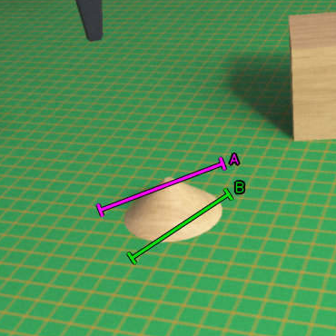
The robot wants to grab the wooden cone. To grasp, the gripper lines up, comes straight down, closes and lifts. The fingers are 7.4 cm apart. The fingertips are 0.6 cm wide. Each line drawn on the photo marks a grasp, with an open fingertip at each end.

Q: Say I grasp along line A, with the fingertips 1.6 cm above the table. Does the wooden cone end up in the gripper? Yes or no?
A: No
